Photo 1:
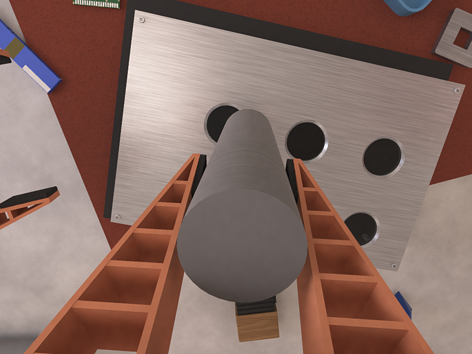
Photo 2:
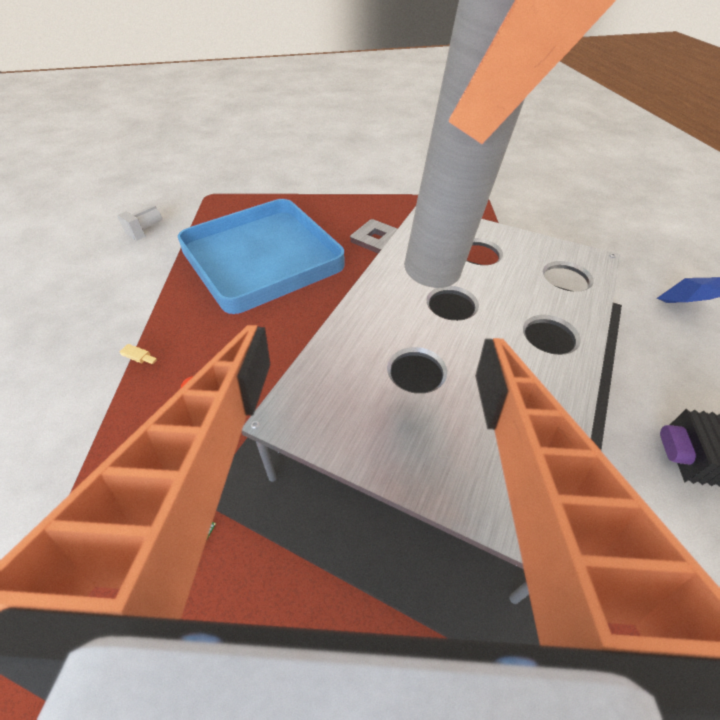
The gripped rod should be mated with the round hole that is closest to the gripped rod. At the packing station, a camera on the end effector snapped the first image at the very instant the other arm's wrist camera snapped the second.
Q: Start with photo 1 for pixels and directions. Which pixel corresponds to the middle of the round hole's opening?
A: [226, 125]
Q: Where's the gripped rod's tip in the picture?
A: [247, 133]
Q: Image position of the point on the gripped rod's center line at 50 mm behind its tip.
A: [246, 156]
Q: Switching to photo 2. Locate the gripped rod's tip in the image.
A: [432, 267]
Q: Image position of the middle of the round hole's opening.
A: [417, 369]
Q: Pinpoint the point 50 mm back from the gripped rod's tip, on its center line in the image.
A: [459, 171]
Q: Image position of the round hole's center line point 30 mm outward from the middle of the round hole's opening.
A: [423, 333]
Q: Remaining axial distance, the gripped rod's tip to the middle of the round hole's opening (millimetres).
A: 63.8 mm
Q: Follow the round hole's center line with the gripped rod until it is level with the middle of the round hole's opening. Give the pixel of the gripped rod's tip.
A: [418, 353]
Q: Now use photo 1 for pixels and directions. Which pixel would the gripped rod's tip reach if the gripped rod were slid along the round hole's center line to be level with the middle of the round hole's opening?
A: [242, 123]
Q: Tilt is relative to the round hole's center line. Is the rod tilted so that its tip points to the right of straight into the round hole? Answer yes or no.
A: yes
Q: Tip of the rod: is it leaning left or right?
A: Right.
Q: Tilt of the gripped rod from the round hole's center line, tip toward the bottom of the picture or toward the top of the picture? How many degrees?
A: up, 5°
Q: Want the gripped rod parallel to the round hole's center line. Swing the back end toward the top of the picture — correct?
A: yes
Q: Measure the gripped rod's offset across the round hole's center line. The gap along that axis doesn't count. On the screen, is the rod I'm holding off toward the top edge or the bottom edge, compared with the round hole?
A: top
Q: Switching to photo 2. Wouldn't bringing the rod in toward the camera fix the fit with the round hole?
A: Yes
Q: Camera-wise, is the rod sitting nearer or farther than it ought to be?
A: farther
